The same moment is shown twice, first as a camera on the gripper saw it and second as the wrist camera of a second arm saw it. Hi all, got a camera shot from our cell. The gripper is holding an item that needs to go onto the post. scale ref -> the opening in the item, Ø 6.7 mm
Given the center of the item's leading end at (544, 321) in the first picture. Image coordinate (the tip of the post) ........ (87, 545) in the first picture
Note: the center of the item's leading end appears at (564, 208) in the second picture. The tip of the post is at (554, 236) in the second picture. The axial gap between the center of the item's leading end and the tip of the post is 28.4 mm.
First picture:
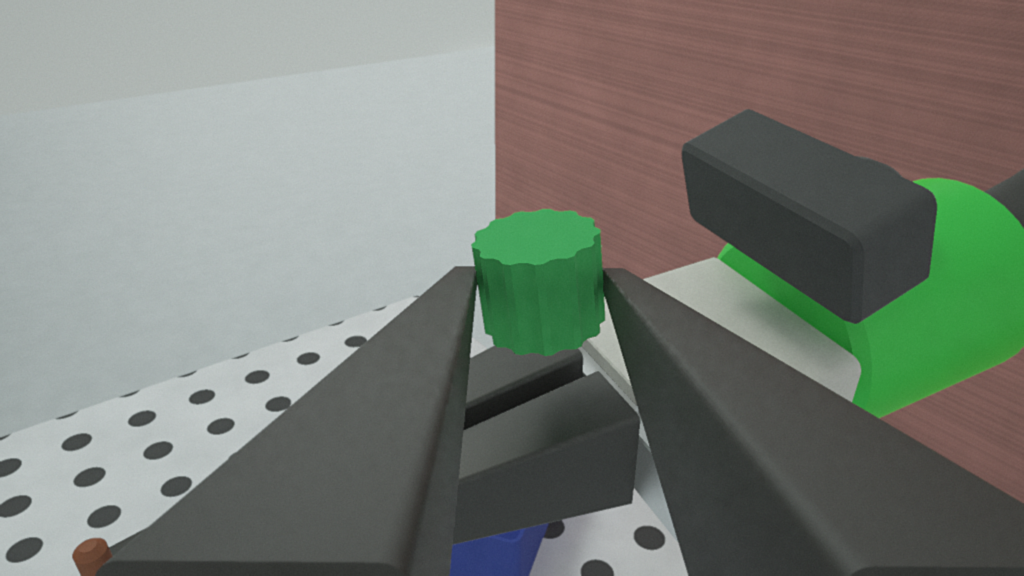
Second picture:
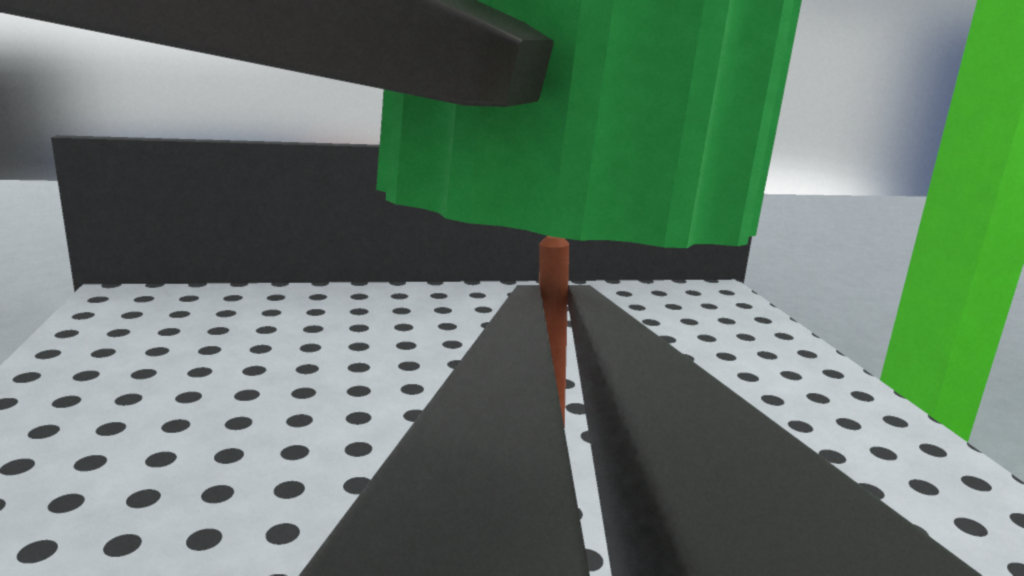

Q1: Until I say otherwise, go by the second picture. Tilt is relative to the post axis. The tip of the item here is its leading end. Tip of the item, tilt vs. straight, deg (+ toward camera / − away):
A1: 5°
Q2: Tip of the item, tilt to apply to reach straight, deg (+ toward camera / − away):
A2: -5°
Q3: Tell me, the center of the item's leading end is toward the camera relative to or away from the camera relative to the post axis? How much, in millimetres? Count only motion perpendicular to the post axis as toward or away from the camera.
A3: Toward, 100.2 mm
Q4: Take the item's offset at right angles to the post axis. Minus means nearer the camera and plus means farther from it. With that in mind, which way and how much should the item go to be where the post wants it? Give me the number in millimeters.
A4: +100.2 mm
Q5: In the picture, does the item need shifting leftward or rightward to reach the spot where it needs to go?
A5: It needs shifting leftward.
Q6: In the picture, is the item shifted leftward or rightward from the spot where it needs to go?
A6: It's shifted rightward.
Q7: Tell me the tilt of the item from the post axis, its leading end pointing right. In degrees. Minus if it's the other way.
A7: -6
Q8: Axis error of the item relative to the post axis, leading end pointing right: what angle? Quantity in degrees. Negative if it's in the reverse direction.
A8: -6
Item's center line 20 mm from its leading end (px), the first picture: (535, 241)
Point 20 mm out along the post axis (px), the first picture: (55, 475)
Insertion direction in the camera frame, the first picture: [-0.02, 0.84, 0.54]
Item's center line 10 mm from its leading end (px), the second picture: (582, 68)
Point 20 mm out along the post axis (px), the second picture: (556, 142)
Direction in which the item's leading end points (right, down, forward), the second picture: [-0.11, 0.97, 0.23]
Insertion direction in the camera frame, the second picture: [0.00, 0.95, 0.32]
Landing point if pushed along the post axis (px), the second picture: (557, 530)
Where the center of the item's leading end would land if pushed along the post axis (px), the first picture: (539, 415)
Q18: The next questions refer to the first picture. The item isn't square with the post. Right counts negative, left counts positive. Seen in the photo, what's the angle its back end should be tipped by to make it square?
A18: -6°
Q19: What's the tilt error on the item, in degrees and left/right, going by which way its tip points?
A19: 6° right
